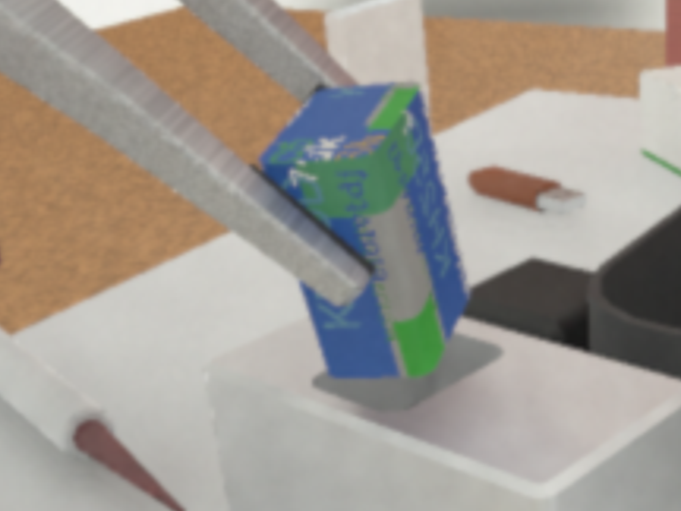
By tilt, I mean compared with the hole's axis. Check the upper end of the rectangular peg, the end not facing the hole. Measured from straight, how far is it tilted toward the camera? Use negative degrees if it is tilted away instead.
7°
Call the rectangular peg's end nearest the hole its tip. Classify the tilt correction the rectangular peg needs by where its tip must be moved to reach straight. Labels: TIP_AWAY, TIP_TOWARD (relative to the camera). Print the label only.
TIP_TOWARD
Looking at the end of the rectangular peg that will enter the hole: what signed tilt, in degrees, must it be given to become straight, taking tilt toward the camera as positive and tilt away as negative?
7°
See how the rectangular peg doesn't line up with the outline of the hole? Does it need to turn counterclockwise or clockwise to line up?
clockwise
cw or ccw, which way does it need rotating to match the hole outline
cw
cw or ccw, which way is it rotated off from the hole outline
ccw
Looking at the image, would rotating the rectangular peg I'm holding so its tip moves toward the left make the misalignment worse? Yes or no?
No
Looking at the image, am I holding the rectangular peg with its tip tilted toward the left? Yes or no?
No
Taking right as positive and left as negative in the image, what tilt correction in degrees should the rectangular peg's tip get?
-8°
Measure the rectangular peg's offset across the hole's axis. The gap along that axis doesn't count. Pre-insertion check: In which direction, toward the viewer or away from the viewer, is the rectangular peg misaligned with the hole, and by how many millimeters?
Toward the viewer, 5 mm
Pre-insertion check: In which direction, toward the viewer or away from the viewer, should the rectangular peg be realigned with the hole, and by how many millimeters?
Away from the viewer, 5 mm
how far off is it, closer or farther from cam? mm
closer, 5 mm
